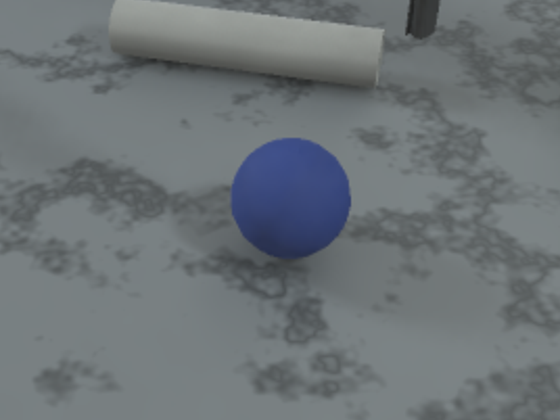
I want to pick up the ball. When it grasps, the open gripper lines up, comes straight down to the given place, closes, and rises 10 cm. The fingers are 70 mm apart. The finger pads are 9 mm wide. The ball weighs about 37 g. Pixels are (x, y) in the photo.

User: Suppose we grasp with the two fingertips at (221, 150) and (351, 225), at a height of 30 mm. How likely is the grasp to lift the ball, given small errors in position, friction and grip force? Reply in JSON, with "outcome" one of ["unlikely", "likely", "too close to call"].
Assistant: {"outcome": "likely"}
